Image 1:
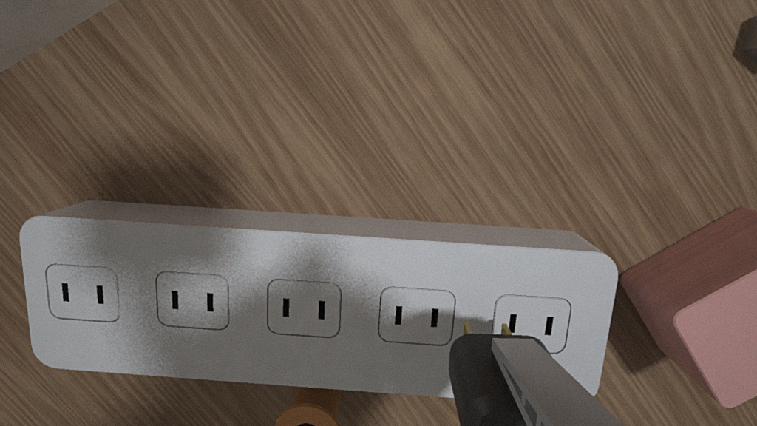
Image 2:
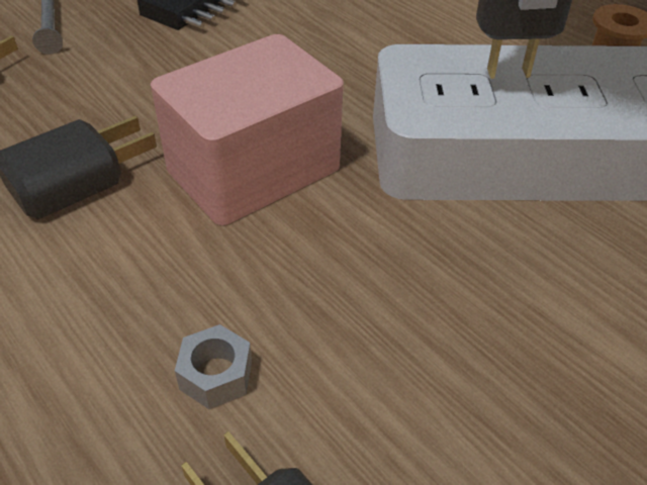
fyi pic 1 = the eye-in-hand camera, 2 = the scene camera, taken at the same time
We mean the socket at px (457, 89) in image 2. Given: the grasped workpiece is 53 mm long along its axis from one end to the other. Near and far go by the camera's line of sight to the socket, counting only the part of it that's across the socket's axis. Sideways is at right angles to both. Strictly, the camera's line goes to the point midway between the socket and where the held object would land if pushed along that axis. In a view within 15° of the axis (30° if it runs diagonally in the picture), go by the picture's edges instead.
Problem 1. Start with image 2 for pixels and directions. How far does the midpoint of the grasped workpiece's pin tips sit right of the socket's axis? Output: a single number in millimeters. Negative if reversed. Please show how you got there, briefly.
Tip at (508, 73), socket at (457, 89)
Gap along the axis ≈ 6.6 mm
Pushed straight in, it lands at (504, 89)
Its miss has a component of 45.9 px right
Scale that way ≈ 2.79 px/mm
Offset = 45.9 / 2.79 = 16.5 mm
Answer: +16.5
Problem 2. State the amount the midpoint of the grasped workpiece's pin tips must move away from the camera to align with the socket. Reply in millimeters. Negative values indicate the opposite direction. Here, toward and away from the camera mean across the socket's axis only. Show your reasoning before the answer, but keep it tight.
Image 2: tip at (508, 73), socket at (457, 89)
Image 1: tip at (484, 331), socket at (530, 324)
Let g be the gap along the axis, d the offset away from image 2's camera, and s the offset to the right in image 2
s ≈ 16.5 mm
In image 2 it looks 8.1 mm out along the axis: 0.83 g + 0.55 d - 0.02 s = 8.1
In image 1 it looks -14.4 mm across the axis (right is positive): -0.78 d - 0.62 s = -14.4
Solving: g = 6.6 mm, d = 5.3 mm
Answer: -5.3
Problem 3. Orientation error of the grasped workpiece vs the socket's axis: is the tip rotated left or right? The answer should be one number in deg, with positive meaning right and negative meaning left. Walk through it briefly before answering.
Tip at (508, 73)
20 mm back along its center line: (519, 22)
If it were straight, that would be at (520, 22)
The difference has a component of 1.0 px left
At about 3.03 px/mm, that's 1.0 / 3.03 = 0.3 mm
Its back end leans asin(0.3 / 20) = 1° that way, so its tip points right
Answer: +1
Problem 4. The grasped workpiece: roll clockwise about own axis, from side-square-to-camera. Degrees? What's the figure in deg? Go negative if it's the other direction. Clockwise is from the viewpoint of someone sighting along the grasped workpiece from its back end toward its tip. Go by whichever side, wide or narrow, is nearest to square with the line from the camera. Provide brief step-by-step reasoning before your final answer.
Across its tip, its midline runs from (488, 74) to (527, 73)
Square to the camera, that would run from (488, 70) to (528, 77)
So it's rolled about 19° counterclockwise
Answer: -19
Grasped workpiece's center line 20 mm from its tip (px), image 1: (497, 362)
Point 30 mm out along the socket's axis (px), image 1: (558, 370)
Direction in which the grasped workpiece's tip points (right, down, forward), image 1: [0.02, -0.22, 0.98]
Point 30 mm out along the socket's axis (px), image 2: (471, 13)
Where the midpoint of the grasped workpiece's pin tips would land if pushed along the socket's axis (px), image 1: (480, 322)
